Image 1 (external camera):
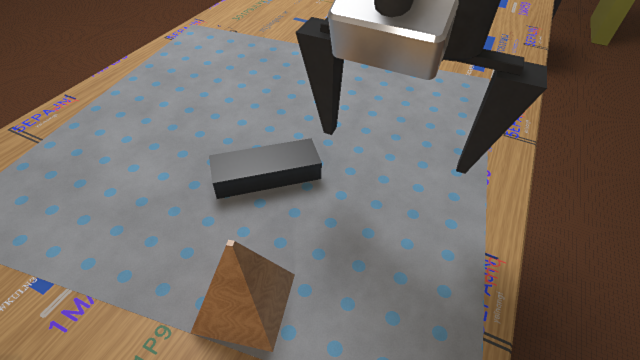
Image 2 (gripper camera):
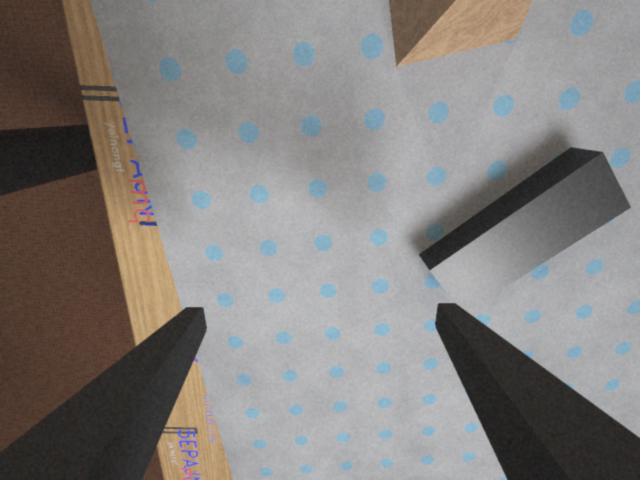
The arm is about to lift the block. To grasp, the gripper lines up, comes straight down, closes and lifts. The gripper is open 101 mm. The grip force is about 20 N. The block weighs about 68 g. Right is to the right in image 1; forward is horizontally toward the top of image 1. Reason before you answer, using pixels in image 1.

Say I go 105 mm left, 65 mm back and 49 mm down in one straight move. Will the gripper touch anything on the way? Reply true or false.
Path of the gripper's tip: (392, 148) to (257, 249)
Height above the table: 60 mm to 11 mm
Nothing is in the way.
Answer: false
